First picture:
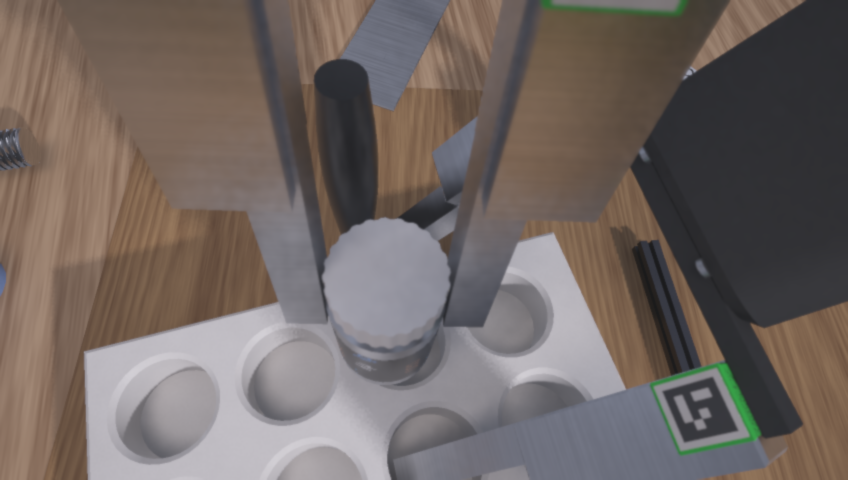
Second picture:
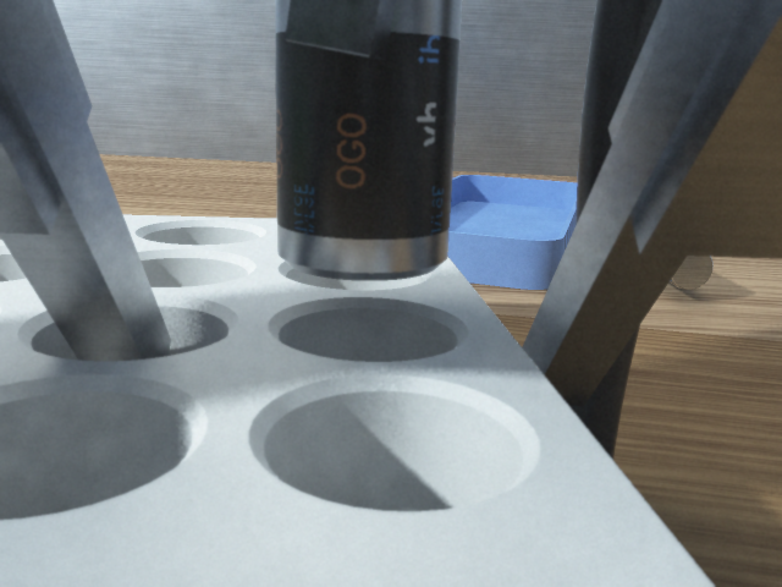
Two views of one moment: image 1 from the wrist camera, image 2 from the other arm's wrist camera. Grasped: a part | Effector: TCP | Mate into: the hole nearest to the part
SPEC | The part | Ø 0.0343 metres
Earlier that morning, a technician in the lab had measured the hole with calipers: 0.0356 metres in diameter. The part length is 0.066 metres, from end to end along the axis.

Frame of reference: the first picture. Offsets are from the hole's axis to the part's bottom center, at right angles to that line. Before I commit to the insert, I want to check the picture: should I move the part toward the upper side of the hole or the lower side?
Move it toward the upper side in the picture.

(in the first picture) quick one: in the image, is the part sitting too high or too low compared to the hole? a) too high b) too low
b

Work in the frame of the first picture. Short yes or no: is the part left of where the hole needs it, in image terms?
Yes

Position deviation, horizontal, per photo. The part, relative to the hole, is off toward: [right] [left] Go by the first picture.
Left

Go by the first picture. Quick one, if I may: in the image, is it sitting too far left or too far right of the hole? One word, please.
left
